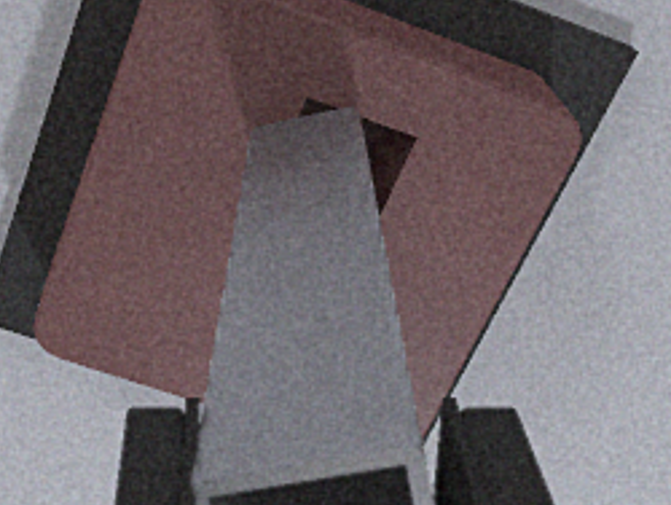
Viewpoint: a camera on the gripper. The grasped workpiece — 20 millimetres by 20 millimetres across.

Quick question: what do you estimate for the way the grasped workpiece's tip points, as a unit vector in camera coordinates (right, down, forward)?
[0.06, -0.37, 0.93]

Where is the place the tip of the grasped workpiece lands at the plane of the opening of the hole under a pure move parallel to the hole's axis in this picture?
x=312, y=163

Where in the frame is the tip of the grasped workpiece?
x=313, y=169

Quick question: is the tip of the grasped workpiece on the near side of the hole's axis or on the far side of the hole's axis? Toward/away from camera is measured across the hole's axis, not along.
near side

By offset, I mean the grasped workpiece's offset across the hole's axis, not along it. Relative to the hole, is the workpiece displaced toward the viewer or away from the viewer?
Toward the viewer

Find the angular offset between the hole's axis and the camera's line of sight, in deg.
22

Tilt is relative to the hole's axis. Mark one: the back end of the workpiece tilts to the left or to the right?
left

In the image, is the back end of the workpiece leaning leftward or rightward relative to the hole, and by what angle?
Leftward, 2°

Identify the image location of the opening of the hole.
x=338, y=170

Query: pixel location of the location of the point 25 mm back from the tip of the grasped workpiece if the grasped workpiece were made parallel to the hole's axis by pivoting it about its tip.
x=324, y=225

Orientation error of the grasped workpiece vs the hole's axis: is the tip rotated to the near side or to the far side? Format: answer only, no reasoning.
far side

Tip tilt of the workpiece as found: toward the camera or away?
As found, the tip is tilted 6° away from the camera.

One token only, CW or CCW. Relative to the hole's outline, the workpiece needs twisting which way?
CW
